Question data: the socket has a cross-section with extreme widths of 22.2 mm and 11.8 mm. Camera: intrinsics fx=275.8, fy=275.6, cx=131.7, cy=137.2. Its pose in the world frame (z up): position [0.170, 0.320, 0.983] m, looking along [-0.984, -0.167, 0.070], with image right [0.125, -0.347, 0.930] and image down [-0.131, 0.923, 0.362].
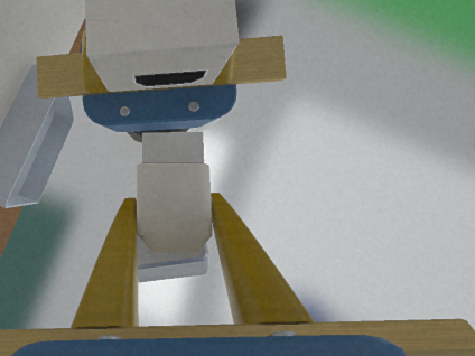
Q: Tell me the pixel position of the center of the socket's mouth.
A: [169, 79]
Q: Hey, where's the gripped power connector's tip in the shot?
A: [171, 134]
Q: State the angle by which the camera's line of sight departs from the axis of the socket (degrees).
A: 71°
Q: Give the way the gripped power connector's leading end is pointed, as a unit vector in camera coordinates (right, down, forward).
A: [0.00, -0.99, 0.16]
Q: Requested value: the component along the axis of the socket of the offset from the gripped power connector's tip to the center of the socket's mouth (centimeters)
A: 1.64 cm
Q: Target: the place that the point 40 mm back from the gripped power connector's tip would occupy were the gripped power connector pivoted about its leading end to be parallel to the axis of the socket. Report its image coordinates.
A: [179, 244]
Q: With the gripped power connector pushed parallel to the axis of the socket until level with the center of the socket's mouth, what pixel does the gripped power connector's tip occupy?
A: [168, 93]
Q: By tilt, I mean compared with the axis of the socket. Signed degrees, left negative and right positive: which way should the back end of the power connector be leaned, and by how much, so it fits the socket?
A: +3°
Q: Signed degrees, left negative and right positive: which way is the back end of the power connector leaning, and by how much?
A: -3°
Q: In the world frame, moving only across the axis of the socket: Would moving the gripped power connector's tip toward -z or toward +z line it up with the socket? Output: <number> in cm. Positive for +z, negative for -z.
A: -0.36
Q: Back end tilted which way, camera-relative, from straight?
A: Toward the camera.
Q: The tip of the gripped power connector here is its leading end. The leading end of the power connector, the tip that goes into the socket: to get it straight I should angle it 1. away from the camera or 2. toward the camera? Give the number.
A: 2
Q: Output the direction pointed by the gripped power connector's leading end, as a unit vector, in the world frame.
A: [-0.03, -0.94, -0.34]
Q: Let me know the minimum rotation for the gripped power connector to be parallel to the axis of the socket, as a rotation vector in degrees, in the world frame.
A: [3, -1, 1]
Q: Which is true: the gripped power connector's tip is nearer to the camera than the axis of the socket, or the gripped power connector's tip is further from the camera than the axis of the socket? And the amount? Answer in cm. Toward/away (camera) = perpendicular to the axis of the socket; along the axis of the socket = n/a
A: further, 1.64 cm
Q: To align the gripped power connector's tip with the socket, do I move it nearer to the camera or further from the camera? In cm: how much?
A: nearer, 1.64 cm
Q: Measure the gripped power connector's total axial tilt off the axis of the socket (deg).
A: 4°
